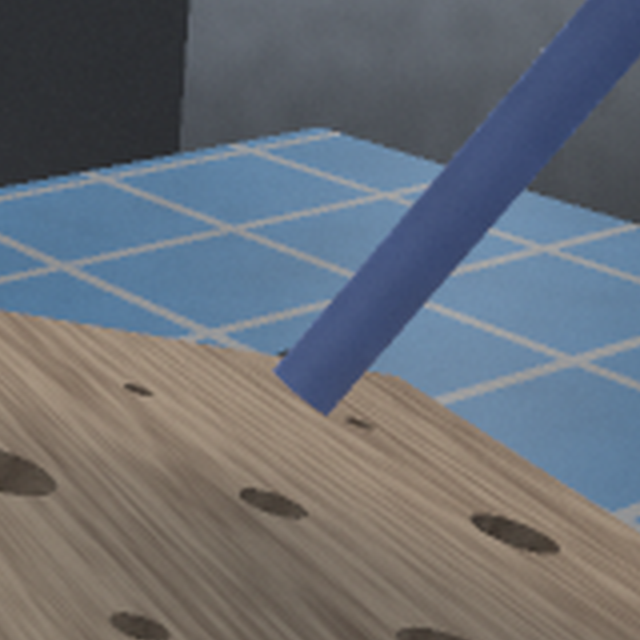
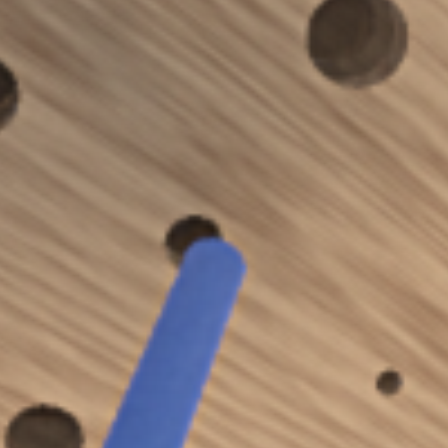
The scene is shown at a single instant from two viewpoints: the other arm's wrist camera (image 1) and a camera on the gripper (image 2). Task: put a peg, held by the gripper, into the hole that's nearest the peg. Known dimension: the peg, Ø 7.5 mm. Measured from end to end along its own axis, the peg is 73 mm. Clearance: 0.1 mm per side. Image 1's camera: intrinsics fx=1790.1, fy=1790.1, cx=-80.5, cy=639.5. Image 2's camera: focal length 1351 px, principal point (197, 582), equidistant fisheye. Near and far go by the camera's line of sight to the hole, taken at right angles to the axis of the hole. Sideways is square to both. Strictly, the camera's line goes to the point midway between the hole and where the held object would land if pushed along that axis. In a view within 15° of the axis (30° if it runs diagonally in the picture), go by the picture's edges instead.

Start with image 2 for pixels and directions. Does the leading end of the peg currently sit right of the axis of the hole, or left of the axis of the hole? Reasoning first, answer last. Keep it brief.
Tip at (214, 265), hole at (194, 244)
Gap along the axis ≈ 12.5 mm
Pushed straight in, it lands at (203, 237)
Its miss has a component of 10.9 px right
Scale that way ≈ 7.76 px/mm
Offset = 10.9 / 7.76 = 1.4 mm
Answer: right
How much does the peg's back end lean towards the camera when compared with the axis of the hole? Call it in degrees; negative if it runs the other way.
-6
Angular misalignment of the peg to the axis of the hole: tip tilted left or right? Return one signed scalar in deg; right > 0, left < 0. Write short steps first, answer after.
Tip at (214, 265)
30 mm back along its center line: (158, 408)
If it were straight, that would be at (251, 354)
The difference has a component of 107.3 px left
At about 9.87 px/mm, that's 107.3 / 9.87 = 10.9 mm
Its back end leans asin(10.9 / 30) = 21° that way, so its tip points right
Answer: 21
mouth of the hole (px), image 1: (273, 503)
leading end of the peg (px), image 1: (300, 392)
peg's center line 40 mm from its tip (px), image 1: (572, 75)
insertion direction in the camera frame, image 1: [-0.25, 0.88, 0.41]
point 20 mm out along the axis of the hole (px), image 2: (212, 292)
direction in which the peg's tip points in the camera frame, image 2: [0.20, -0.67, 0.71]
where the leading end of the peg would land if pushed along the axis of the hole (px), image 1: (260, 500)
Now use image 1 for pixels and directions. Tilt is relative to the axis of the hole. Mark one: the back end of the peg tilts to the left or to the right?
right
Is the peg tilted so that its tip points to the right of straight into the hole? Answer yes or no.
no
